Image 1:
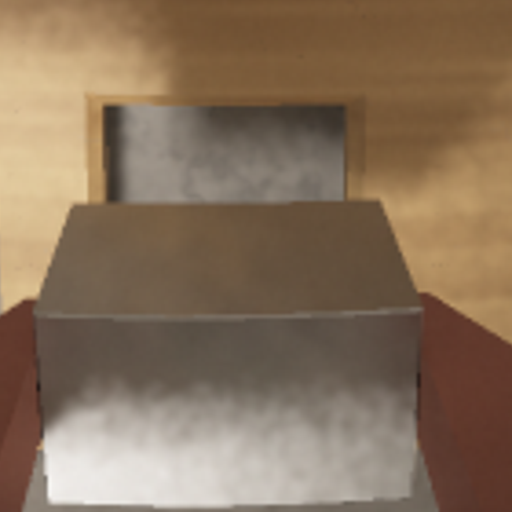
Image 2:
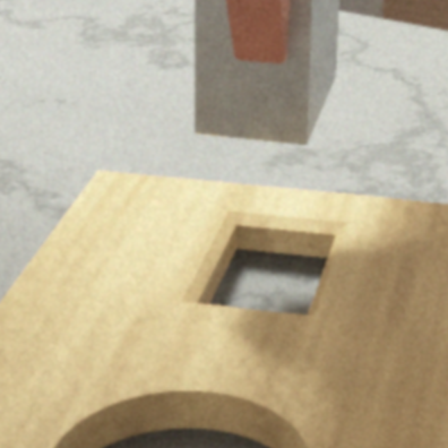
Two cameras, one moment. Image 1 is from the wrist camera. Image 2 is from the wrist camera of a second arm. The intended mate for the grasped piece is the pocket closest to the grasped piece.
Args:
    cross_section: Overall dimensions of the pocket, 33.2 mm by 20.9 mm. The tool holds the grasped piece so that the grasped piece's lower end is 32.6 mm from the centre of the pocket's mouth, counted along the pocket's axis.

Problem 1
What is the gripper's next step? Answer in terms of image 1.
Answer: It's lined up and straight, so push it straight in.
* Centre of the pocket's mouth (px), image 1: (225, 182)
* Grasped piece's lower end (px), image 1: (227, 287)
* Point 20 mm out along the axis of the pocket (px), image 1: (226, 241)
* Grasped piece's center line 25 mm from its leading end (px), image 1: (228, 401)
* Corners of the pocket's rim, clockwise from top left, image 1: (100, 108), (351, 108), (347, 250), (103, 250)
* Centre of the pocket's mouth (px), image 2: (269, 260)
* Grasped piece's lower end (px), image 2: (269, 104)
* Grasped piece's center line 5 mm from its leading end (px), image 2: (269, 79)
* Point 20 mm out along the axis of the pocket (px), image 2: (269, 166)
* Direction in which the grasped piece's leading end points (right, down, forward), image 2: [-0.04, 0.90, 0.43]
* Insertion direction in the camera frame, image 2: [-0.02, 0.90, 0.43]
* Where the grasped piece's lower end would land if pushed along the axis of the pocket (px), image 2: (268, 259)
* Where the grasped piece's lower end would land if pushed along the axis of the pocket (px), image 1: (225, 183)
